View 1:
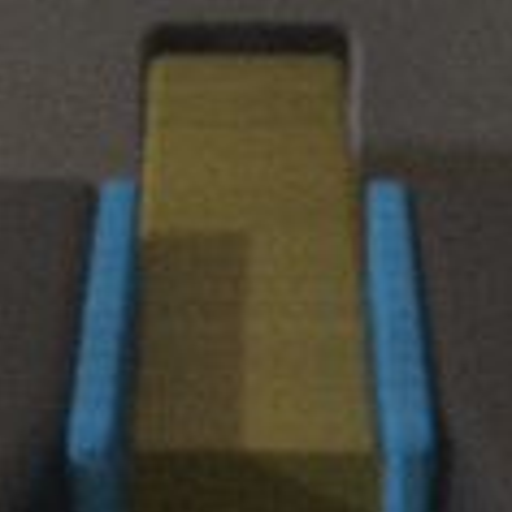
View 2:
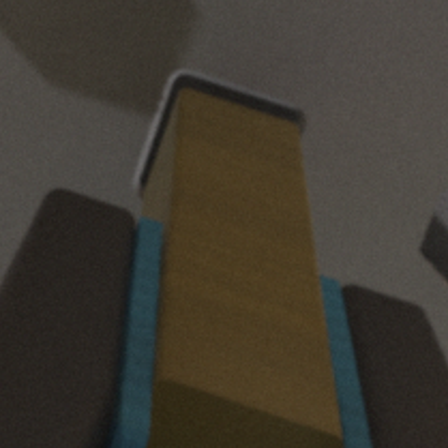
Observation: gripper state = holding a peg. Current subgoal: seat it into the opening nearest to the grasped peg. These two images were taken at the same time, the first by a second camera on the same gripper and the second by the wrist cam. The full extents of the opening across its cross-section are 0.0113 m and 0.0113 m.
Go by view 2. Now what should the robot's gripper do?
It's lined up and straight, so guide it straight in.
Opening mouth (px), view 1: (249, 128)
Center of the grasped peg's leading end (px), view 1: (246, 148)
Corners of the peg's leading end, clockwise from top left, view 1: (151, 56), (344, 57), (341, 238), (151, 237)
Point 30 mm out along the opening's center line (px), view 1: (249, 312)
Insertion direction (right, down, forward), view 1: [0.02, -0.37, 0.93]
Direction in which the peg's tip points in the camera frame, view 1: [0.01, -0.37, 0.93]
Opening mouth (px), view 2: (218, 153)
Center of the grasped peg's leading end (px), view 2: (220, 162)
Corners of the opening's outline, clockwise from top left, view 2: (176, 71), (303, 113), (259, 232), (135, 191)
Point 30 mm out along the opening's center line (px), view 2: (219, 283)
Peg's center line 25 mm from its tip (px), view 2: (220, 272)
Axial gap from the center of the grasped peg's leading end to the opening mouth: 3 mm
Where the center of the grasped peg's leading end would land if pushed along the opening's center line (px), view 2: (220, 151)
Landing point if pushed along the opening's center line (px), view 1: (246, 131)
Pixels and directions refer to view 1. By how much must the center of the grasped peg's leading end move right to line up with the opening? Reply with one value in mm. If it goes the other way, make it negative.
0
